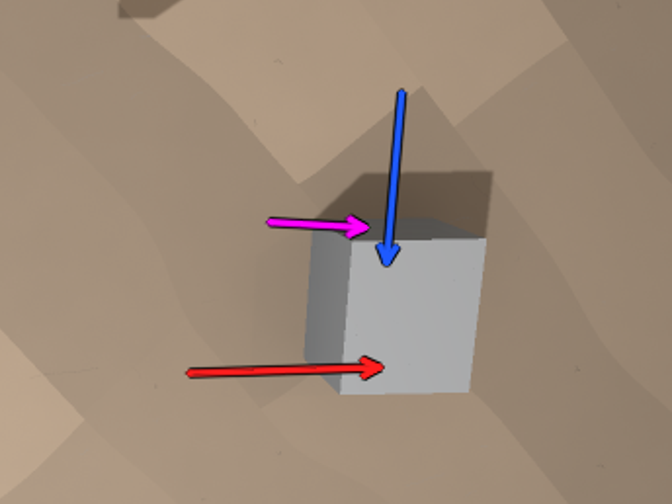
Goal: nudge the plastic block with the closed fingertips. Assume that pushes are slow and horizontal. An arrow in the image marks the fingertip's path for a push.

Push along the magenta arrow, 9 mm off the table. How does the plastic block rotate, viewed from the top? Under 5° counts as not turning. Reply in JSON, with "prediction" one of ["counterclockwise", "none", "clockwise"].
{"prediction": "clockwise"}
